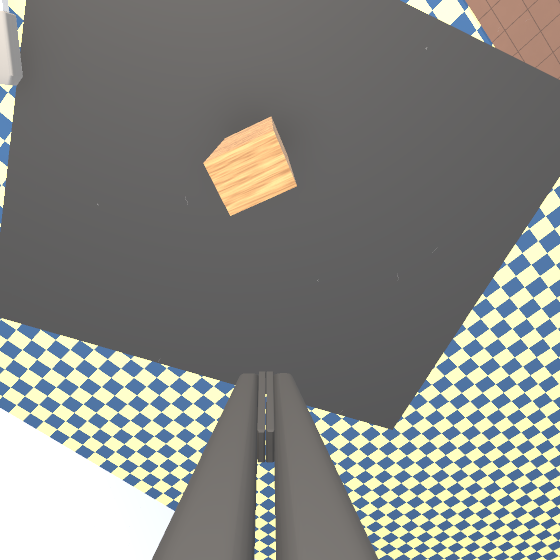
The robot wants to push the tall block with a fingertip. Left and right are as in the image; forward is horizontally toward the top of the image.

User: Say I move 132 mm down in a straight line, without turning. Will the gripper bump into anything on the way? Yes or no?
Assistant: No
